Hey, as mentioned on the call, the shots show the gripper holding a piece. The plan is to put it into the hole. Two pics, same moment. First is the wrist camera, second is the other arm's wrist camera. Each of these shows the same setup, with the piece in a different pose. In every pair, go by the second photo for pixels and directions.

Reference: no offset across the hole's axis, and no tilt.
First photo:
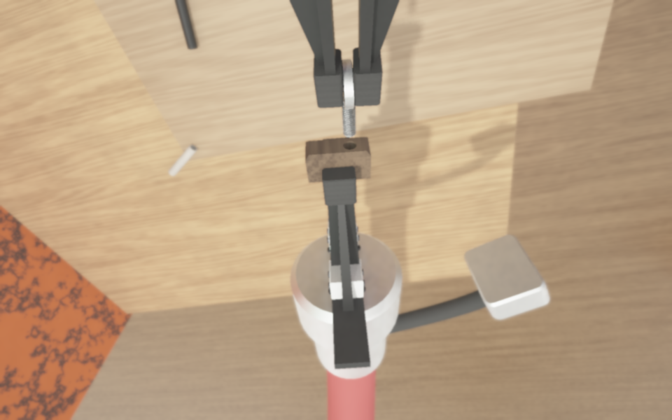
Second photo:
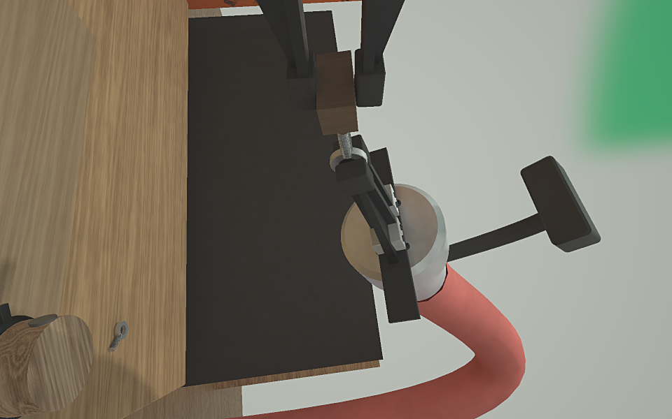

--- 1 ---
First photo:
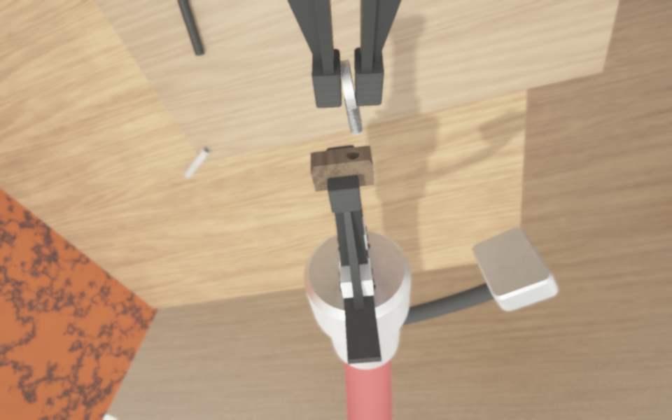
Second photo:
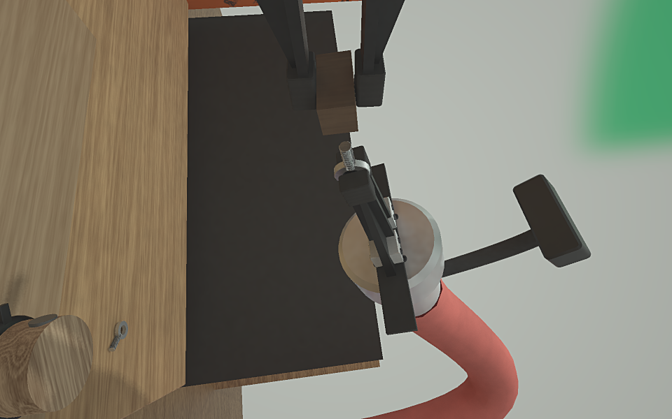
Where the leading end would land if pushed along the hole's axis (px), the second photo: (341, 124)
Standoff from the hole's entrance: 14 mm

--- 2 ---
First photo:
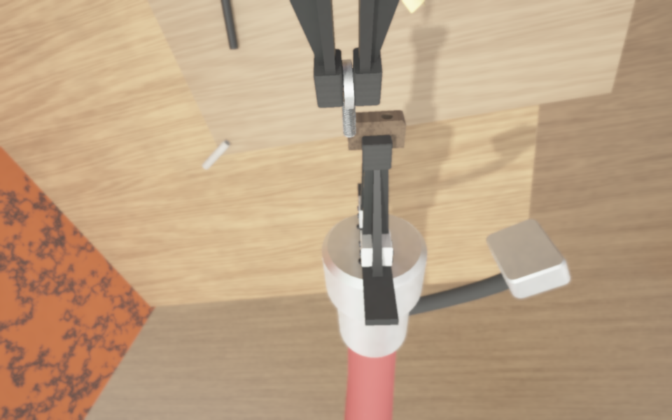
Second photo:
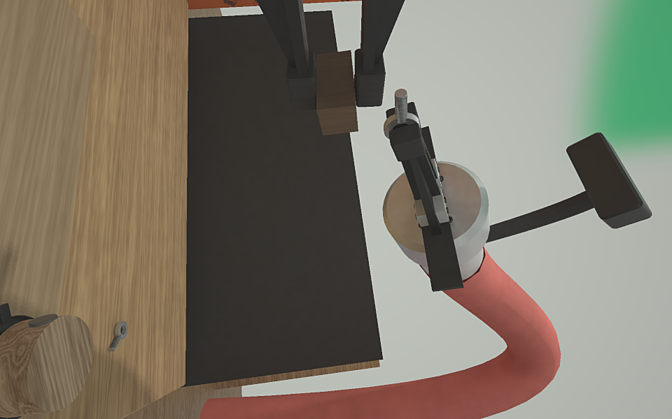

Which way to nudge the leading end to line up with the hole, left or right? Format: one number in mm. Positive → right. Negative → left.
-26
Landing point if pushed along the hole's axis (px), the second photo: (401, 77)
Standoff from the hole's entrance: 9 mm

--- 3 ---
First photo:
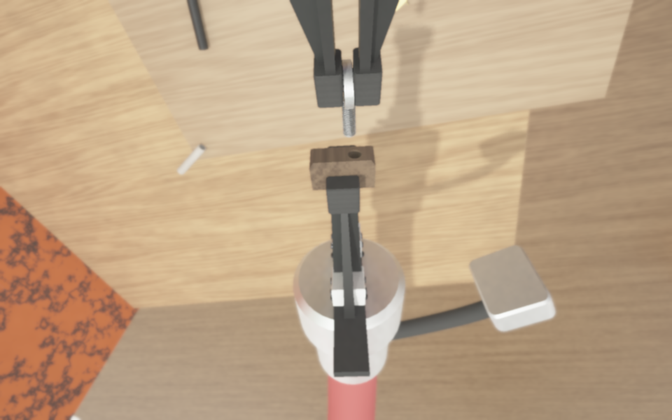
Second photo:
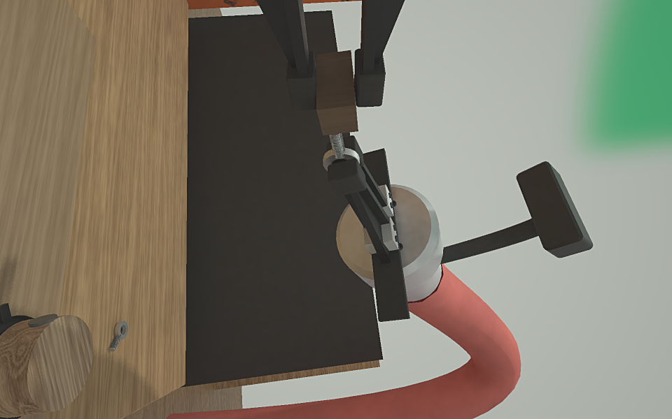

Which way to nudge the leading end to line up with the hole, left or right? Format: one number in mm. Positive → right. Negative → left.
4
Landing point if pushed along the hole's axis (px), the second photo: (332, 116)
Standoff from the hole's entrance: 9 mm

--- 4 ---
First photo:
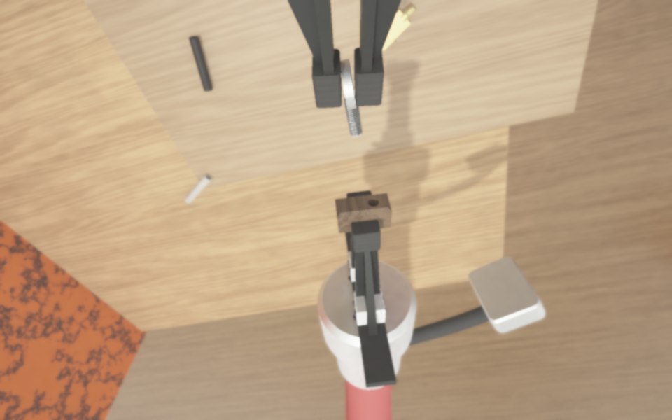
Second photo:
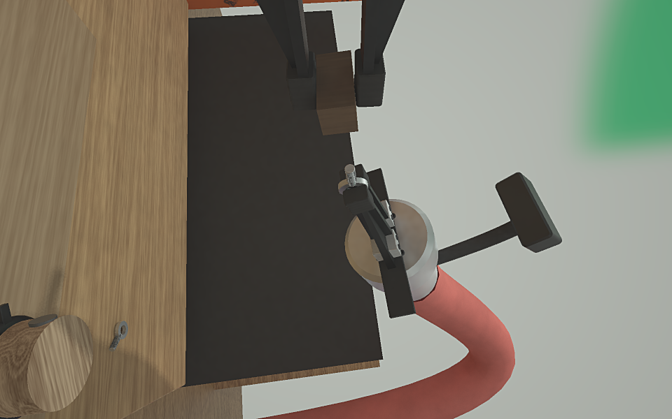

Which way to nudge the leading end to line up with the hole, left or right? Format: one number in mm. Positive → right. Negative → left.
0
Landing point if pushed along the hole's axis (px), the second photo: (338, 105)
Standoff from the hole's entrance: 48 mm
